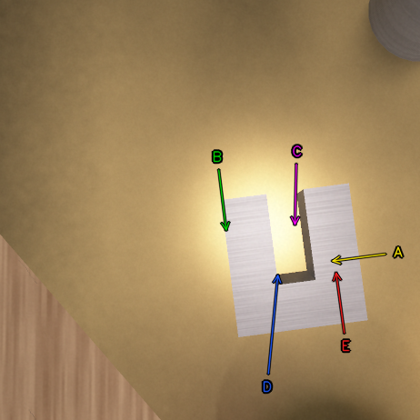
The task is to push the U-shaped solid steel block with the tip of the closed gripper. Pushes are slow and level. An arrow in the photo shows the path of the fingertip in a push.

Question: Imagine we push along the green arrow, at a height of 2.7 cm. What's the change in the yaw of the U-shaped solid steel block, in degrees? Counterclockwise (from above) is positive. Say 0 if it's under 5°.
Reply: 16
